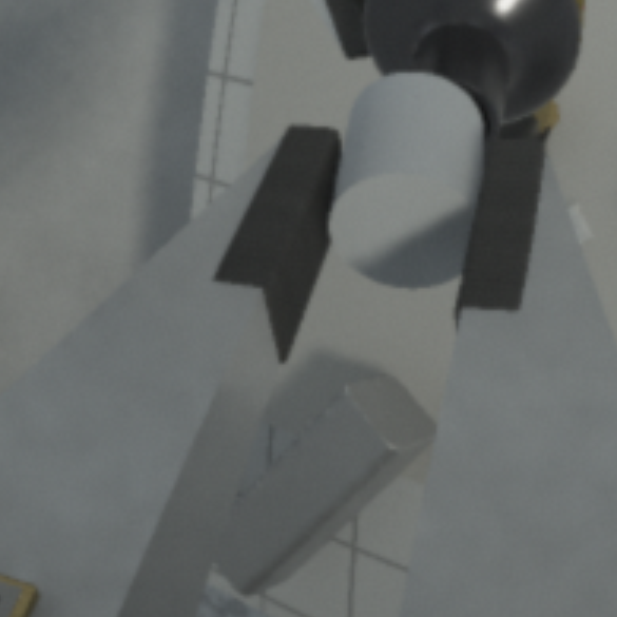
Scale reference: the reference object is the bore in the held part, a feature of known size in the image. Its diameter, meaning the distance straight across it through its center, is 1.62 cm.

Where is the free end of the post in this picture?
(446, 122)
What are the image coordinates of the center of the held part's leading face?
(415, 127)
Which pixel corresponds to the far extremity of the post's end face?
(435, 160)
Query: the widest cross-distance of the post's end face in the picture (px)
107 px
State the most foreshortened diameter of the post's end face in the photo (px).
83 px
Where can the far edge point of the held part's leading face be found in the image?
(402, 178)
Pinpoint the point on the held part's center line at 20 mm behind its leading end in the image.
(407, 214)
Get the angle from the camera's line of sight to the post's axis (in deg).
37 deg
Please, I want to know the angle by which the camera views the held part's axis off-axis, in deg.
34 deg
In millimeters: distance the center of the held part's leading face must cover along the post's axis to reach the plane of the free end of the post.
4.8 mm
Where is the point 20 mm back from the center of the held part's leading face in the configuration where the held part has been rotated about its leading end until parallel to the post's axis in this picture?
(388, 216)
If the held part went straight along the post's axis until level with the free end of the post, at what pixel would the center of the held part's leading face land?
(421, 108)
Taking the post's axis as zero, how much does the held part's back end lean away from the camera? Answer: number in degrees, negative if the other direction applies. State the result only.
-4
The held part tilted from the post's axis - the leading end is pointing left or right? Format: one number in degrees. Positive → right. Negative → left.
-6
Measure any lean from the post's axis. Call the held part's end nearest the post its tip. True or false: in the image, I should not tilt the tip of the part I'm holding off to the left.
True
